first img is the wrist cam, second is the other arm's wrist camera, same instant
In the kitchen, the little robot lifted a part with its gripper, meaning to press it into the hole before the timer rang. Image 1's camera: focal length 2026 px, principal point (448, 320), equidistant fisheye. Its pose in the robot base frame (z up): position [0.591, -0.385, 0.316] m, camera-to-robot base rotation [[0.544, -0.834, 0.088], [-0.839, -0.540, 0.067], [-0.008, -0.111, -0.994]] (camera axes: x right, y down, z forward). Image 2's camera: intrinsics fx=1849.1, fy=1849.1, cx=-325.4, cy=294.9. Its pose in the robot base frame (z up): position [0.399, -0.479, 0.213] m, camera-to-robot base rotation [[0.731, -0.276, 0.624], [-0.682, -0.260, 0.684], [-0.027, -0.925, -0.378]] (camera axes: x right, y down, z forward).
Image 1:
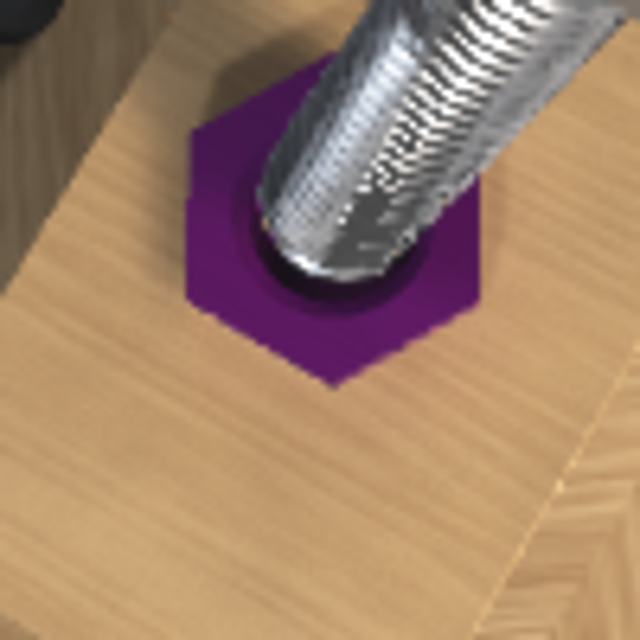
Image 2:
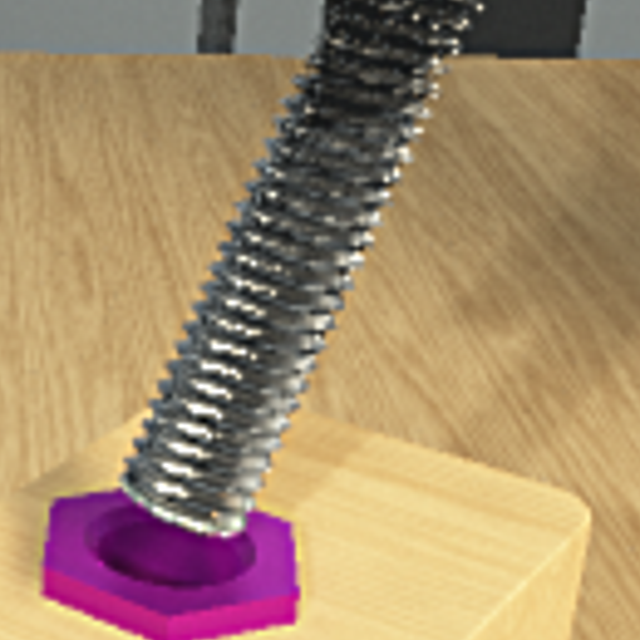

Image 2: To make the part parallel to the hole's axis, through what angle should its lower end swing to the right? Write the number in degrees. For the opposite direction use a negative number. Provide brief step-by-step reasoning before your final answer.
Lower end at (178, 506)
50 mm back along its center line: (315, 196)
If it were straight, that would be at (205, 187)
The difference has a component of 112.5 px to the right
At about 7.5 px/mm, that's 112.5 / 7.5 = 15.0 mm
Its top leans asin(15.0 / 50) = 17° that way, so its lower end points to the left
Answer: 17

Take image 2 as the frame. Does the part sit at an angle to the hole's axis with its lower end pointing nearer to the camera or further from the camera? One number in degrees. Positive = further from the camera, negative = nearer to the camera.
-10

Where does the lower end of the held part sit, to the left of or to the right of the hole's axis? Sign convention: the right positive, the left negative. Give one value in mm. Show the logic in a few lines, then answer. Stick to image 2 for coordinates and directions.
Lower end at (178, 506), hole at (169, 543)
Gap along the axis ≈ 6.2 mm
Pushed straight in, it lands at (175, 542)
Its miss has a component of 5.5 px to the right
Scale that way ≈ 6.93 px/mm
Offset = 5.5 / 6.93 = 0.8 mm
Answer: 0.8
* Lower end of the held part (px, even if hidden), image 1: (336, 202)
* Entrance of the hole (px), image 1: (333, 215)
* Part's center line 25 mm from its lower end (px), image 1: (394, 130)
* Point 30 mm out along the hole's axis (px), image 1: (315, 170)
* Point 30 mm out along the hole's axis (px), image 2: (184, 361)
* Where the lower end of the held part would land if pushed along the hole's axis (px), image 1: (339, 211)

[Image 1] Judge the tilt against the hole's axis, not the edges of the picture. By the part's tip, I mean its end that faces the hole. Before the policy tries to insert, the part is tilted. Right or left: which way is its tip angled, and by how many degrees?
Left, 18 degrees

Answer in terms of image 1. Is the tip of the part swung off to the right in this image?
No.

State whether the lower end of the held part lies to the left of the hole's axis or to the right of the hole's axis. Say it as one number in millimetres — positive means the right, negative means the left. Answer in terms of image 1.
0.8
